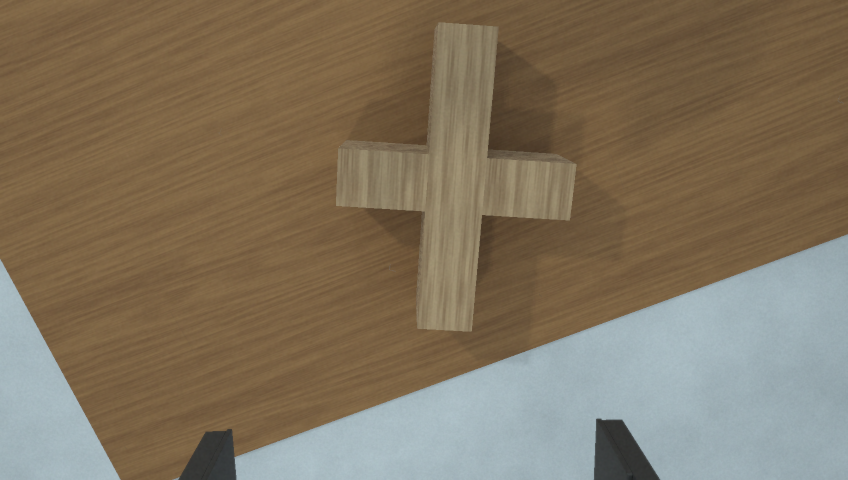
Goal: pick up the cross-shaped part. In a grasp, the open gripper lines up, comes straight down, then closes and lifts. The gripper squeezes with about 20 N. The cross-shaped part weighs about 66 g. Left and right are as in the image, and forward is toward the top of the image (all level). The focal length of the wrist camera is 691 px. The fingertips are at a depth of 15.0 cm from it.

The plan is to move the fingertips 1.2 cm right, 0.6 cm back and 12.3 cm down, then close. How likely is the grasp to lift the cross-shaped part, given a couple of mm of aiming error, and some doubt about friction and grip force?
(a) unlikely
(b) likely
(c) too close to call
b
